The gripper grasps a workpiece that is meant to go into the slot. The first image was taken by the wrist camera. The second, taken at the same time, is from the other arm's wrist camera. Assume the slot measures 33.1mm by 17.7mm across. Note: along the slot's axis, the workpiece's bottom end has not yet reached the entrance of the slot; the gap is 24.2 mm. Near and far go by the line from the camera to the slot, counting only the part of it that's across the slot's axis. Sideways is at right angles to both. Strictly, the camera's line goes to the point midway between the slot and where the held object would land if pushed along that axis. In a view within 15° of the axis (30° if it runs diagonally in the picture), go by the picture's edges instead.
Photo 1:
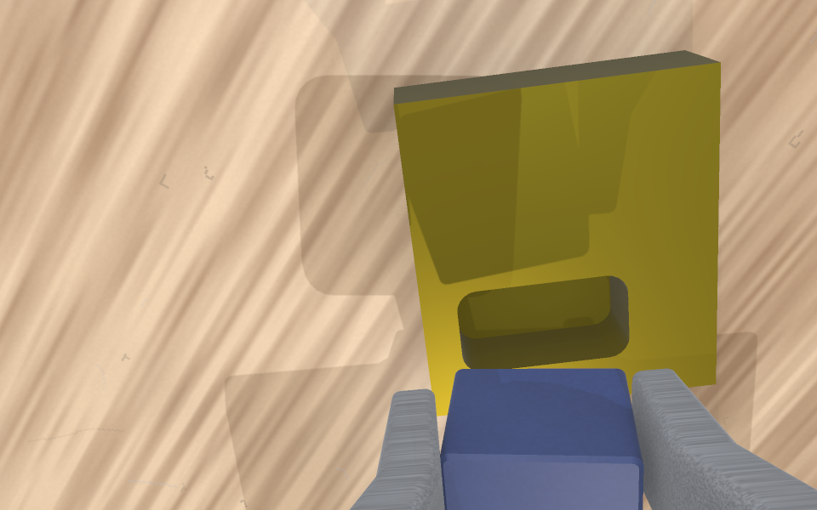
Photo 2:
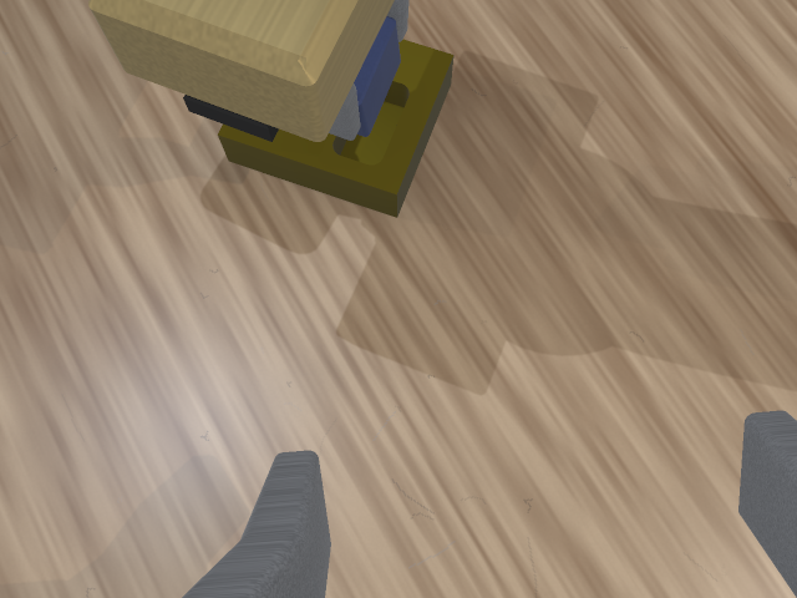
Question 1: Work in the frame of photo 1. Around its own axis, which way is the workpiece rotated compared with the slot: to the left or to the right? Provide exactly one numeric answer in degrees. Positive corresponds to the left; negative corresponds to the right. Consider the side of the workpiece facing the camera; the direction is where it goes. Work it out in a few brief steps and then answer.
Across its leading end, its midline runs from (461, 398) to (621, 399)
Matched to the slot, that would run from (461, 401) to (621, 396)
So it's rolled about 2° to the right
=> -2

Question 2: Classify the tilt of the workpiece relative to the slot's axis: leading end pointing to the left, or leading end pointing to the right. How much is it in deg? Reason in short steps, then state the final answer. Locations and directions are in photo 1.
Leading end at (539, 399)
20 mm back along its center line: (539, 473)
If it were straight, that would be at (562, 472)
The difference has a component of 22.1 px to the left
At about 6.94 px/mm, that's 22.1 / 6.94 = 3.2 mm
Its rear end leans asin(3.2 / 20) = 9° that way, so its leading end points to the right
=> 9° right

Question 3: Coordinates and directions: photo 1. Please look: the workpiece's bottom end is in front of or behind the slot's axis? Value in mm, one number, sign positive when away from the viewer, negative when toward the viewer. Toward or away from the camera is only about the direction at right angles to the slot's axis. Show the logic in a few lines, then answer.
Photo 1: leading end at (539, 399), slot at (544, 324)
Photo 2: leading end at (366, 92), slot at (371, 119)
Let g be the gap along the axis, d the offset away from photo 1's camera, and s the offset to the right in photo 1
s ≈ -5.2 mm
In photo 1 it looks 11.3 mm out along the axis: 0.47 g + 0.88 d + 0.03 s = 11.3
In photo 2 it looks 8.2 mm out along the axis: 0.52 g - 0.16 d + 0.84 s = 8.2
Solving: g = 24.2 mm, d = 0.1 mm
=> 0.1
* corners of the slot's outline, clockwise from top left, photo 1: (455, 293), (627, 273), (629, 354), (464, 374)
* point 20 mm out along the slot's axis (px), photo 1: (564, 376)
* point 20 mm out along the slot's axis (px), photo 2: (369, 85)
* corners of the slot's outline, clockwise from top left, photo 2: (364, 71), (412, 87), (378, 168), (329, 151)
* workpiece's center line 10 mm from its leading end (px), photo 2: (363, 77)
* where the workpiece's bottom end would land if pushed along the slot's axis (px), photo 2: (369, 132)
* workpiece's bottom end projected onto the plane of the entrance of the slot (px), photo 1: (519, 334)

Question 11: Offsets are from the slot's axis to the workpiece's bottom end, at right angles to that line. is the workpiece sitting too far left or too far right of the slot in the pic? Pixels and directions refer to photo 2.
too far left

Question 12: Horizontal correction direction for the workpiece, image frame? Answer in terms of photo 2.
right
